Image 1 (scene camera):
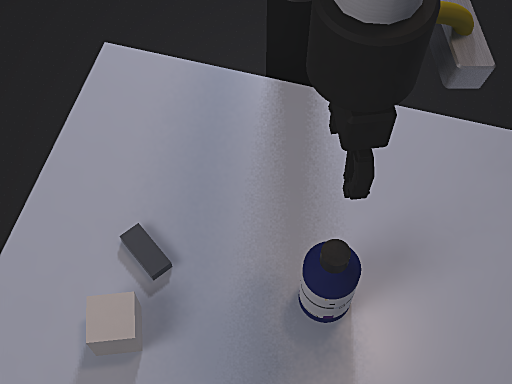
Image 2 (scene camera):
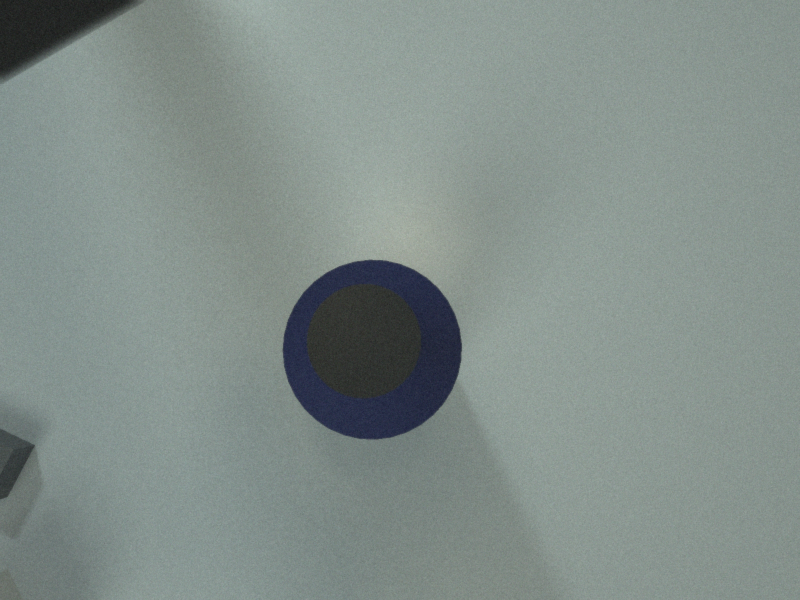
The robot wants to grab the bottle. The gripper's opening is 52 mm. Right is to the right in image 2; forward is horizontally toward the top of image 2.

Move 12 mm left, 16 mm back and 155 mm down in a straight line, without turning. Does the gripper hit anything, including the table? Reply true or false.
true
